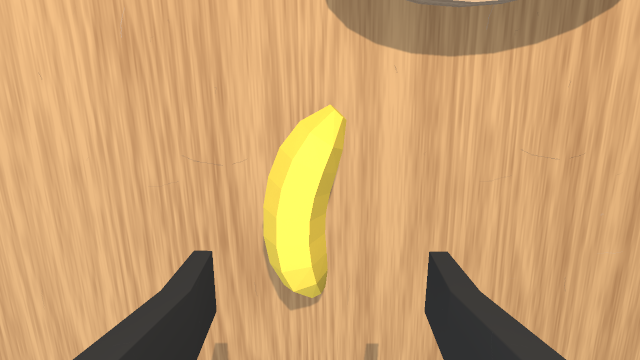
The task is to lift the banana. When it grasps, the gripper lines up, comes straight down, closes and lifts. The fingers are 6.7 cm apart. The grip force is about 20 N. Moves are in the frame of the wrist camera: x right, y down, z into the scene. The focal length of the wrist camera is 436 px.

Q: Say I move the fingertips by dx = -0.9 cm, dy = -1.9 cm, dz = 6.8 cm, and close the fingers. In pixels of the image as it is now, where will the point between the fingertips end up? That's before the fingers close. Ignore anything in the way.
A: (300, 208)

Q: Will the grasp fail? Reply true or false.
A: false

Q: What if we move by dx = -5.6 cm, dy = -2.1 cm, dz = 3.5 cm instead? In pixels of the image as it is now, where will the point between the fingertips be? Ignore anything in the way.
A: (178, 209)

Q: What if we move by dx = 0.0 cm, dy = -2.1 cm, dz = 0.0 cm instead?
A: (320, 215)

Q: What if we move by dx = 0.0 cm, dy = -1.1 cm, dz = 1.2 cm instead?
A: (320, 242)

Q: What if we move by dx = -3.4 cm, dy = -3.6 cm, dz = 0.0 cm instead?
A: (214, 169)

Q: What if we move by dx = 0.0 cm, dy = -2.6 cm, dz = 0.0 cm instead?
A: (320, 199)

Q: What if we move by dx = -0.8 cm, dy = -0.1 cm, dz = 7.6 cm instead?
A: (303, 244)
